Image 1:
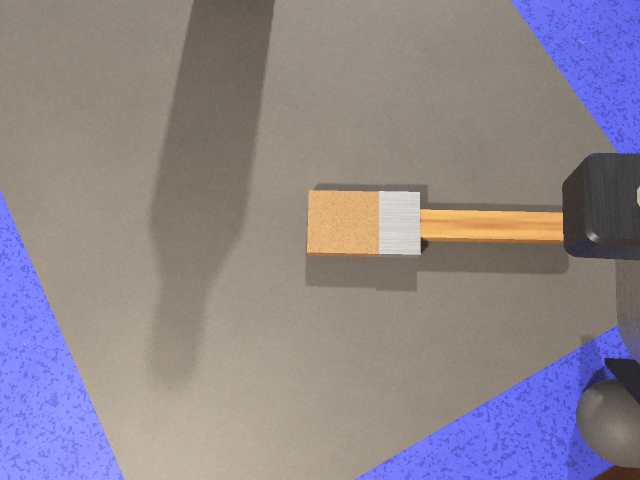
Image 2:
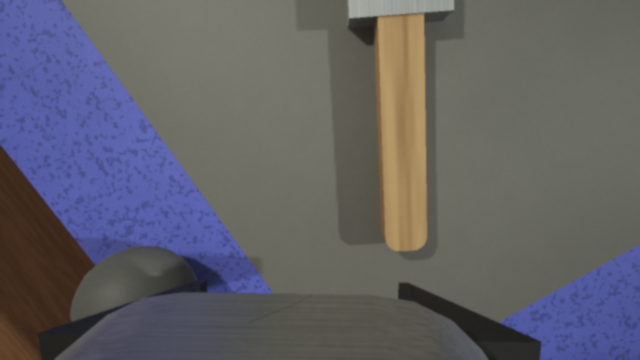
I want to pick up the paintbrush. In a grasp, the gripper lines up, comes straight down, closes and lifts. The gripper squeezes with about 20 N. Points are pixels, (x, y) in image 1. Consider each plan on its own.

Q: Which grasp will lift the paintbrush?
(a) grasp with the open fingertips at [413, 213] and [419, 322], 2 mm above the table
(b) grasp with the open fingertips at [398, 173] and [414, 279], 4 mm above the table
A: (b)
